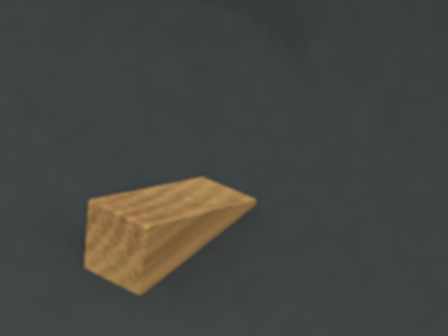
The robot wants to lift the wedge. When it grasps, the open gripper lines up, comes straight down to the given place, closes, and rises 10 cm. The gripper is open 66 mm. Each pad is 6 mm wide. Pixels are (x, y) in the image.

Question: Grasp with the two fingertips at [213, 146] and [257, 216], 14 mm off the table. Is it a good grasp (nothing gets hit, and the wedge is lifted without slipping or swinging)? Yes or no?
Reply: No
